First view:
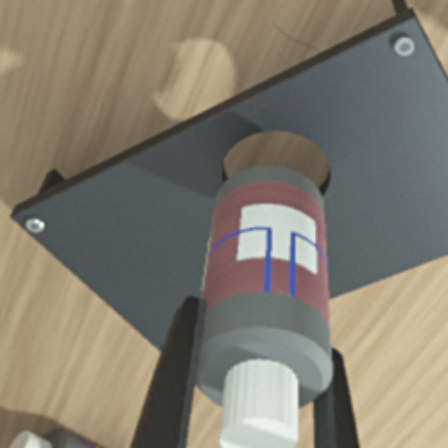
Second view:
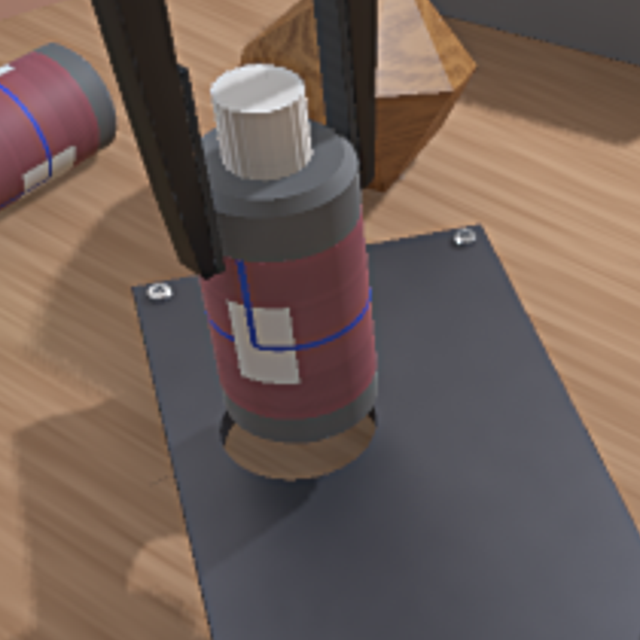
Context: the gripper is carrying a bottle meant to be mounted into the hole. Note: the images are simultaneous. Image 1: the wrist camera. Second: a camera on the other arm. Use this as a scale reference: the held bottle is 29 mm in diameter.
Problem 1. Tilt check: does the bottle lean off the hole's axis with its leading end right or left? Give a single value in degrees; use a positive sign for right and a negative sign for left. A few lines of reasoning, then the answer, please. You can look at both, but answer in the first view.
Leading end at (269, 203)
50 mm back along its center line: (261, 367)
If it were straight, that would be at (261, 367)
The difference has a component of 0.0 px left
At about 4.87 px/mm, that's 0.0 / 4.87 = 0.0 mm
Its rear end leans asin(0.0 / 50) = 0° that way
=> 0
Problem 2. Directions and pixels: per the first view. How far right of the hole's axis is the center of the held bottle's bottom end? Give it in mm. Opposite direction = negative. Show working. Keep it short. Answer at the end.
Leading end at (269, 203), hole at (276, 175)
Gap along the axis ≈ 8.8 mm
Pushed straight in, it lands at (270, 182)
Its miss has a component of 5.4 px left
Scale that way ≈ 3.57 px/mm
Offset = 5.4 / 3.57 = 1.5 mm
=> -1.5
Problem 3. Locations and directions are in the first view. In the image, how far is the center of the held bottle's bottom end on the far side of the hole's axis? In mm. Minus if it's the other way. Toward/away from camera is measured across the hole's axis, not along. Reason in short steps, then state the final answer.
The first view: leading end at (269, 203), hole at (276, 175)
The second view: leading end at (302, 398), hole at (298, 424)
Let g be the gap along the axis, d the offset away from the first view's camera, and s the offset to the right in the first view
s ≈ -1.5 mm
In the first view it looks 7.5 mm out along the axis: 0.64 g + 0.77 d + 0.01 s = 7.5
In the second view it looks 4.8 mm out along the axis: 0.73 g - 0.3 d + 0.61 s = 4.8
Solving: g = 8.8 mm, d = 2.4 mm
=> 2.4
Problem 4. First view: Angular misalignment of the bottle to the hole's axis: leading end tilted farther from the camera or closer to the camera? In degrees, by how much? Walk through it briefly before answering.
If it were straight, the bottle would be seen about 42° from end-on
It's seen about 42° from end-on
Its rear end leans 42 - 42 = 0°
=> 0°
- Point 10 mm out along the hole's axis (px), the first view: (275, 199)
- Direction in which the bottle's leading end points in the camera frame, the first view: [0.00, -0.56, 0.83]
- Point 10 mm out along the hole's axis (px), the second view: (292, 385)
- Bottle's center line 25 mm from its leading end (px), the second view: (287, 293)
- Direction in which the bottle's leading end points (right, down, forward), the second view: [-0.03, 0.67, 0.74]
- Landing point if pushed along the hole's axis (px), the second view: (307, 431)
